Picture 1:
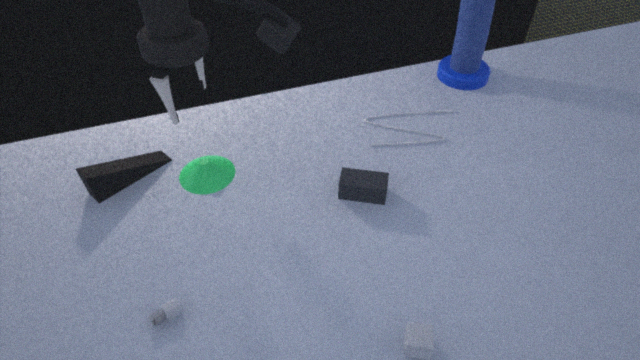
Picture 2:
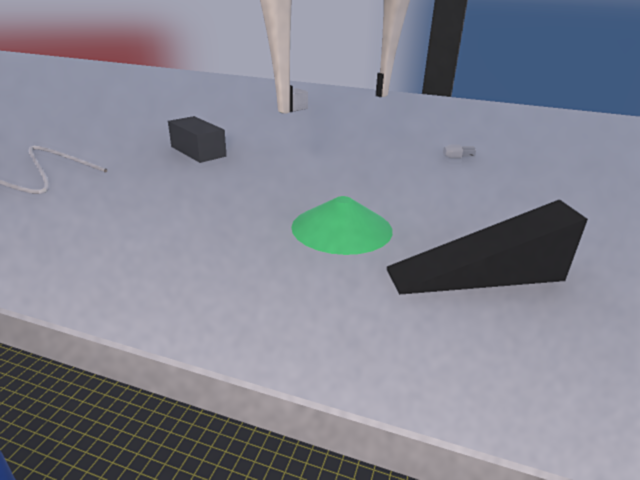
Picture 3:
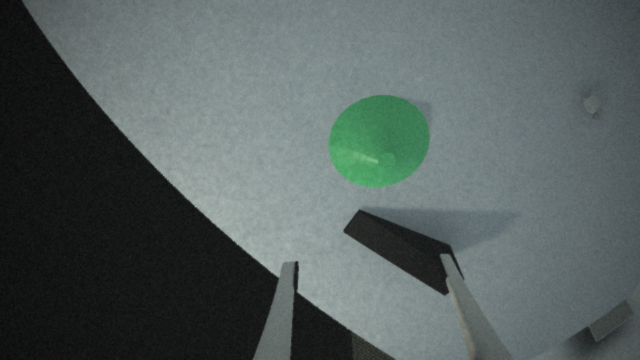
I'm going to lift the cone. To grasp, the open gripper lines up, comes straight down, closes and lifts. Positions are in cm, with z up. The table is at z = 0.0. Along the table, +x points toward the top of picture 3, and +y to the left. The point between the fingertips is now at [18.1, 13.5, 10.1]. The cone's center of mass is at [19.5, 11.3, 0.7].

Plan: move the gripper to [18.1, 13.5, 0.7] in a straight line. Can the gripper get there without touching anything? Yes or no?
No
